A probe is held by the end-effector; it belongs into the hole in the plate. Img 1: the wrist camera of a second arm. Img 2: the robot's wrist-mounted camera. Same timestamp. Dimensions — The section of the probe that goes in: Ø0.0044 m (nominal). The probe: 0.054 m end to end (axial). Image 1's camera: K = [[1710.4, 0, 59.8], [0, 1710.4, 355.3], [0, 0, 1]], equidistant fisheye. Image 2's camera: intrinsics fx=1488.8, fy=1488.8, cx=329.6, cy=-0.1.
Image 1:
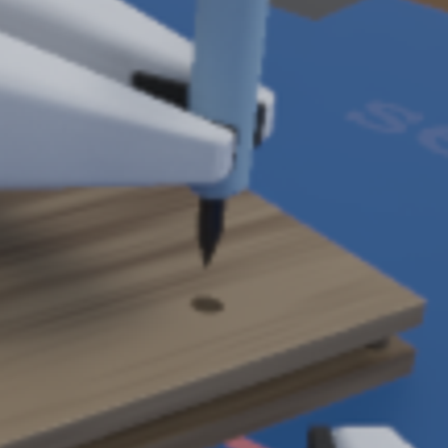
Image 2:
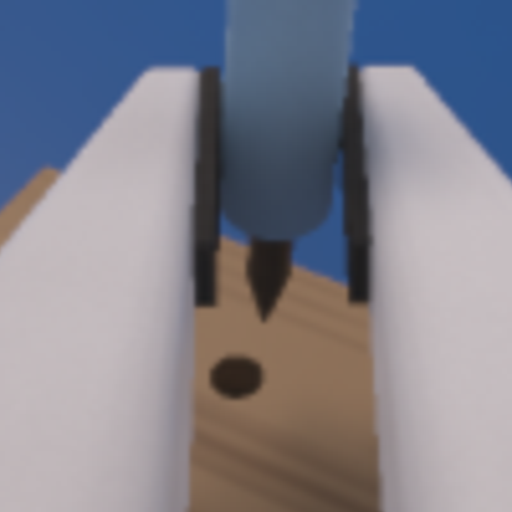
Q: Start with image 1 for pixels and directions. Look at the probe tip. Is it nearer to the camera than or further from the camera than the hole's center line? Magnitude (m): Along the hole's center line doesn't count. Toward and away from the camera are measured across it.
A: Nearer, 0.0026 m
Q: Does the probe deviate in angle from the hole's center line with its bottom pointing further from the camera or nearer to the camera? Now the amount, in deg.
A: Further, 3 degrees
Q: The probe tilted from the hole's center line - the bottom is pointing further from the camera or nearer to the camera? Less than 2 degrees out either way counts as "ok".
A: Further
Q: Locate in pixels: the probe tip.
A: (205, 266)
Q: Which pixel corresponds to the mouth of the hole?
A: (206, 304)
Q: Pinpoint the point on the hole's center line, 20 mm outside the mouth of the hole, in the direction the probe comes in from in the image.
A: (219, 200)
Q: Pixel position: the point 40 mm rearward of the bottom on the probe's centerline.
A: (228, 46)
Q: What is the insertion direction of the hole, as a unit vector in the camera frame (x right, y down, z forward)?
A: [-0.07, 0.85, 0.52]
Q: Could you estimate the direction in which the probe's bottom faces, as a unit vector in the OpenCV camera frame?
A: [-0.05, 0.83, 0.56]
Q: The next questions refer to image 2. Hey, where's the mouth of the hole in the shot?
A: (236, 376)
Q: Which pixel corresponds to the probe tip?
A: (264, 319)
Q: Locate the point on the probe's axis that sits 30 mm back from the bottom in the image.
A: (284, 89)
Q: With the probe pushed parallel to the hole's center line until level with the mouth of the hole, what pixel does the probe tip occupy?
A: (263, 376)
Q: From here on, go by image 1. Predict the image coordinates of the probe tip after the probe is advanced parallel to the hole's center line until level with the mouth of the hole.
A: (200, 311)
